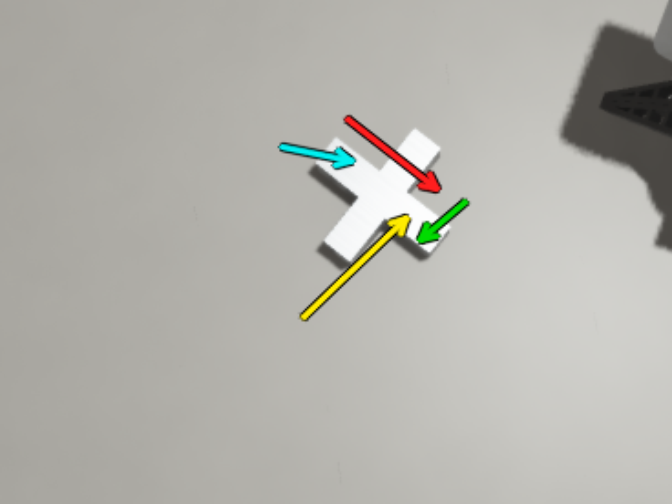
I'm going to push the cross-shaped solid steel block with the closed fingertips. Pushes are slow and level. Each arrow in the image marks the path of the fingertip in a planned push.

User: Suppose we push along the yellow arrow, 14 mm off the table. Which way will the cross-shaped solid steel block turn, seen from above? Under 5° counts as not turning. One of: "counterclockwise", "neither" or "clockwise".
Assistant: counterclockwise
